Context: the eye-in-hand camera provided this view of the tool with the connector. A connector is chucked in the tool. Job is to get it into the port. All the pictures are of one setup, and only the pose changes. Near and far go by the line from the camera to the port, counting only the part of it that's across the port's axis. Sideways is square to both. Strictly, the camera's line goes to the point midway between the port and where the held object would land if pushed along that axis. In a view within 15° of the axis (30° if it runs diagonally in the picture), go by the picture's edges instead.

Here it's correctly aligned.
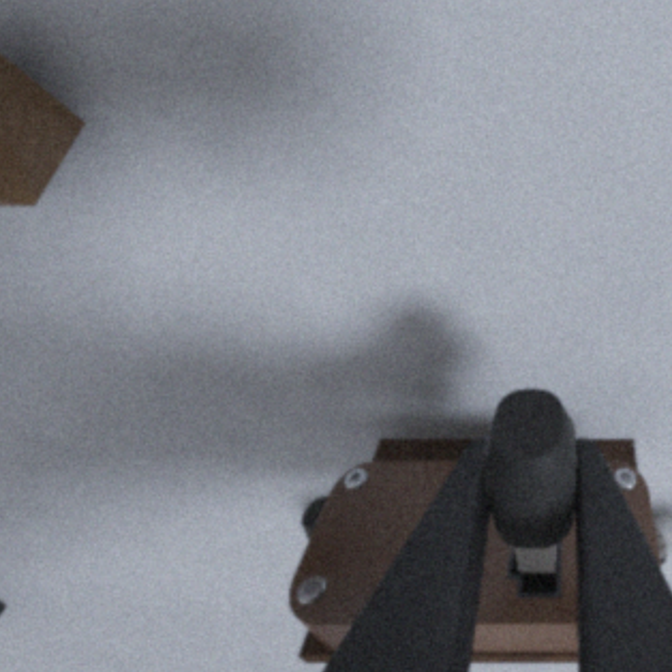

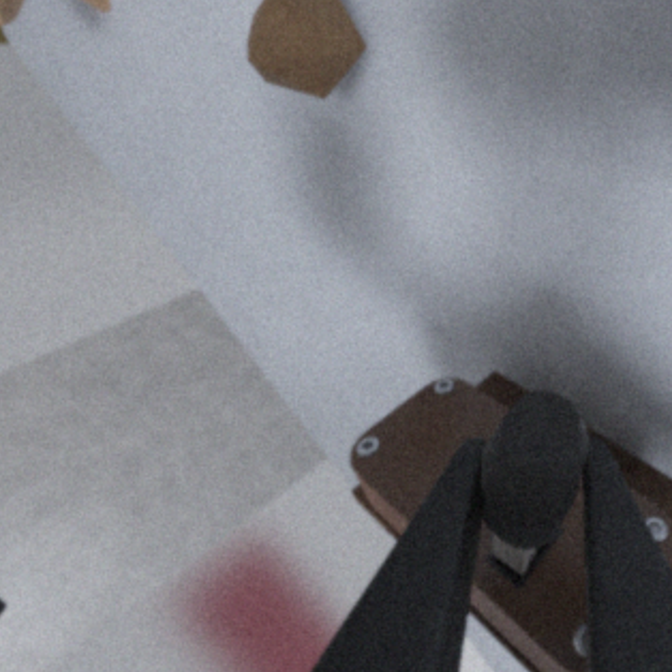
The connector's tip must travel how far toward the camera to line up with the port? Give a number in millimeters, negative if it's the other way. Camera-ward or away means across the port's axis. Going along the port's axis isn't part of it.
-0.1

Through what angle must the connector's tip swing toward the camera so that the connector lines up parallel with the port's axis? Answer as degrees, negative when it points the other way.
3

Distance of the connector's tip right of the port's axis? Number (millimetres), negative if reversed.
0.0

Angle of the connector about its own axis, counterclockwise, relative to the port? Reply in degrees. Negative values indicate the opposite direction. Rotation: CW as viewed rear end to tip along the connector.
7

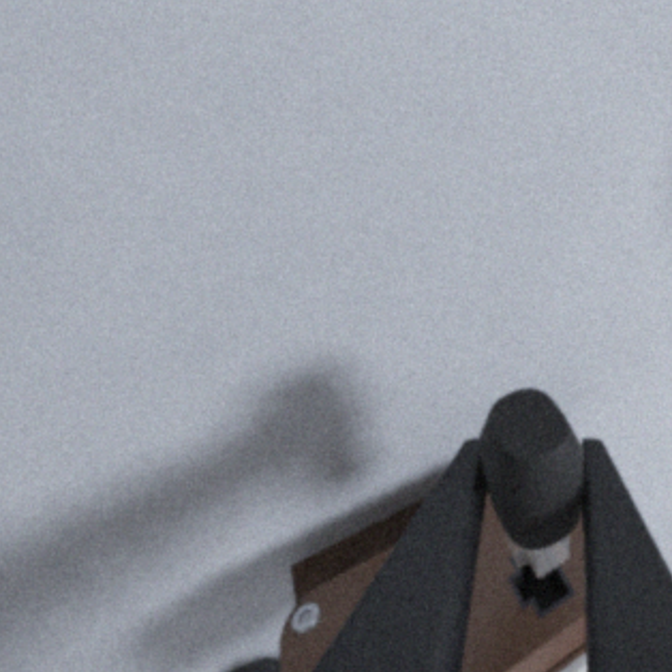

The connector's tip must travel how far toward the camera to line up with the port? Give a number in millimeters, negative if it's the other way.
0.0

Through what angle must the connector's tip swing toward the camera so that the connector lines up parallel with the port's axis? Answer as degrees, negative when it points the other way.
0

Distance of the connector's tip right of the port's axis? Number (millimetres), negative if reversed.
0.0

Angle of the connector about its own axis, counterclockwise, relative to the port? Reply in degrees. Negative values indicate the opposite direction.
0

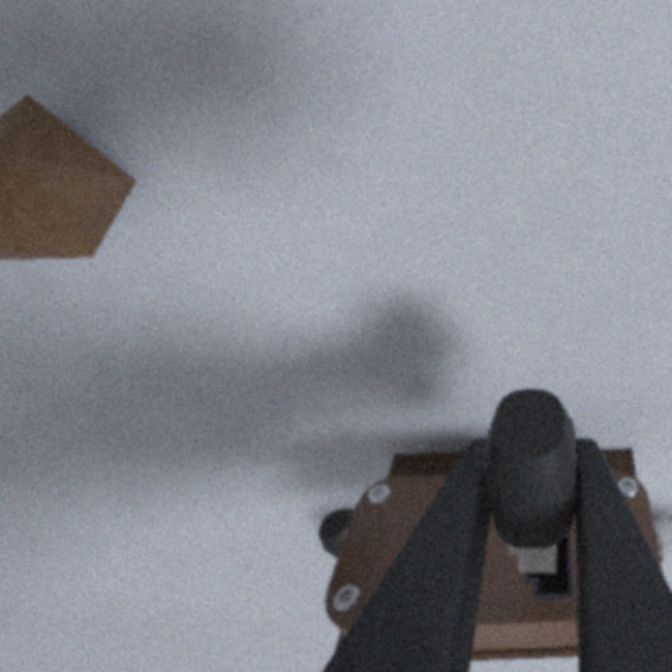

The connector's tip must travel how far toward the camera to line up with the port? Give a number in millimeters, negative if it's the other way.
-3.4

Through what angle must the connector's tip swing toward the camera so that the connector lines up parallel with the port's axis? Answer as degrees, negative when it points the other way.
0

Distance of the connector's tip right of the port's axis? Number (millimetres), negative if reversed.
-2.7

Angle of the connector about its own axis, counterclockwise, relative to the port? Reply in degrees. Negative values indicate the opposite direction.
-2

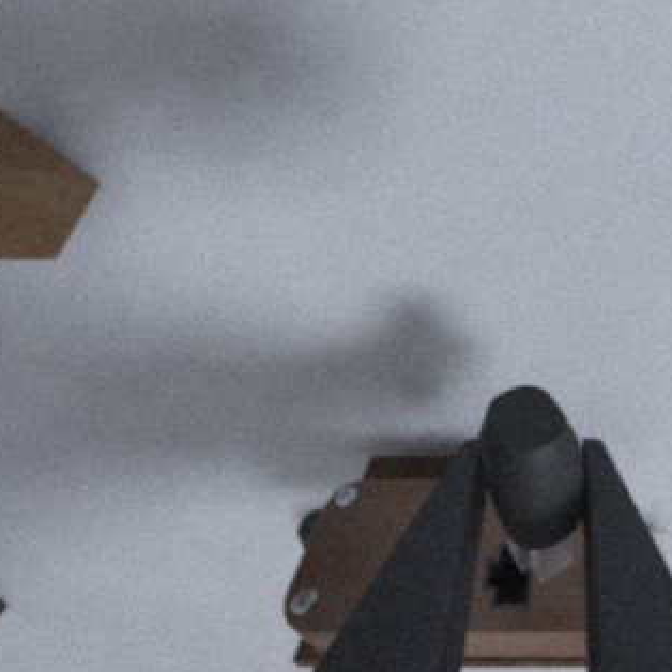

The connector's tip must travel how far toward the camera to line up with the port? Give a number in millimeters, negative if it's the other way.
-4.5

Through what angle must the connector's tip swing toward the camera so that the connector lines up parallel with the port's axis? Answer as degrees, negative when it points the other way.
-3

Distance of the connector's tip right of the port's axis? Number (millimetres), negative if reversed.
6.4

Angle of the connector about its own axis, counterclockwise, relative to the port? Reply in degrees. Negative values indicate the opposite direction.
32

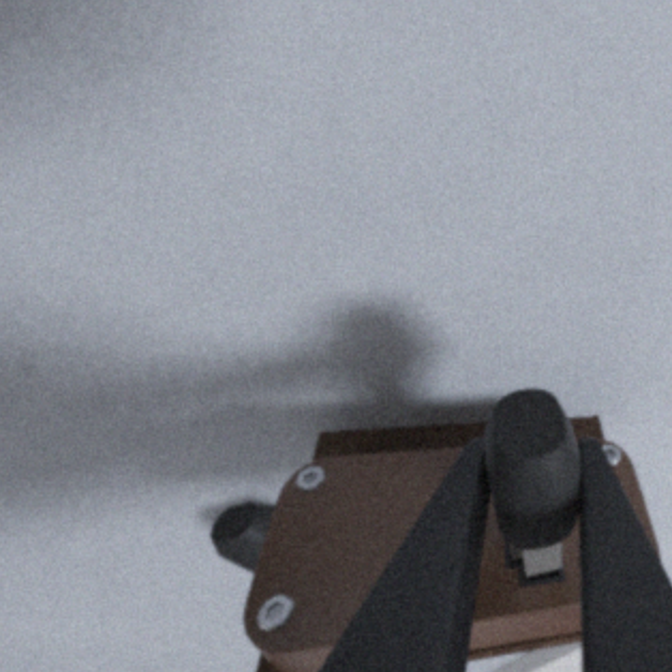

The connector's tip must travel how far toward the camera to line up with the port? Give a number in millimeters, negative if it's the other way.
0.1

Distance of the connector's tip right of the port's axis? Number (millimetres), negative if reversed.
-0.1

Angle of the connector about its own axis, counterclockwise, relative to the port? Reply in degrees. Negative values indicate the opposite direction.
2

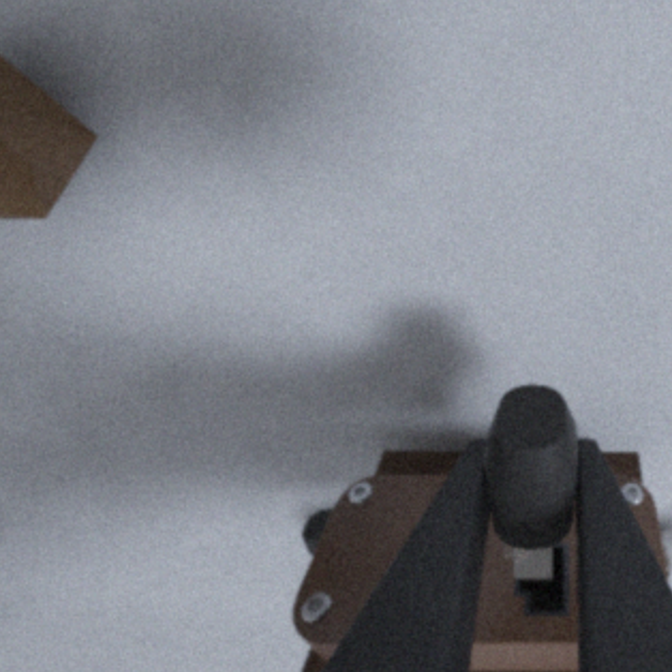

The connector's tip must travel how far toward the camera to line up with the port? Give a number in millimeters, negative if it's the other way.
1.3

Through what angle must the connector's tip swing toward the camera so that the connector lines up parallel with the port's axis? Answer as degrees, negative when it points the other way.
-2

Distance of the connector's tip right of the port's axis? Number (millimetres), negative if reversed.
-2.0

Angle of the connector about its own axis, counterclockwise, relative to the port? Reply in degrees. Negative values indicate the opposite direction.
0

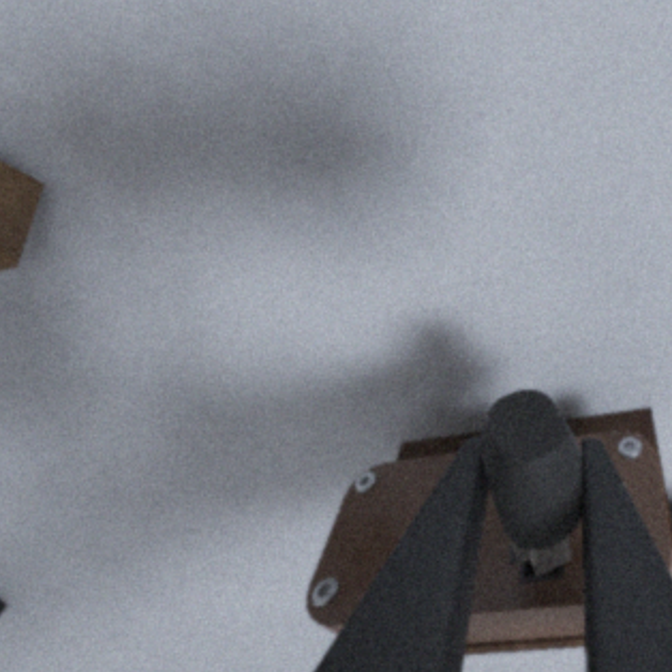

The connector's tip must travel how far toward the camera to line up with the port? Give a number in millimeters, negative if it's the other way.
0.0

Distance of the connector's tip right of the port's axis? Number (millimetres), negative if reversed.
0.0

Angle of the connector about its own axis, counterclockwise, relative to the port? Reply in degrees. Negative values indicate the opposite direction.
26
